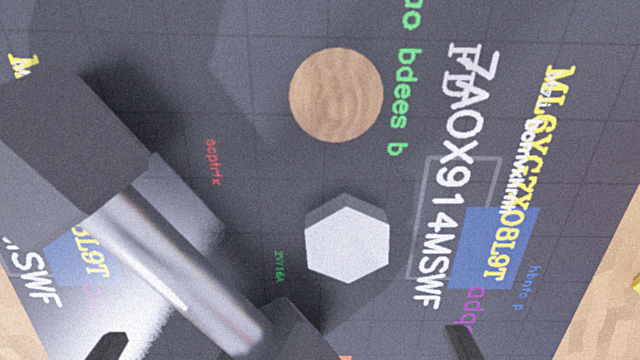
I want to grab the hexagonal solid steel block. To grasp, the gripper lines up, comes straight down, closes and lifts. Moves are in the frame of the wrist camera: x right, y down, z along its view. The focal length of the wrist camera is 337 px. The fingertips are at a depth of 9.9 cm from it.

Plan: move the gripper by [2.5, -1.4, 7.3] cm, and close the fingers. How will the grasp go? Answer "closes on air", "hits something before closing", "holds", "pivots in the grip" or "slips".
holds

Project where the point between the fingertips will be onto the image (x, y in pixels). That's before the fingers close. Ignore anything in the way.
[350, 240]
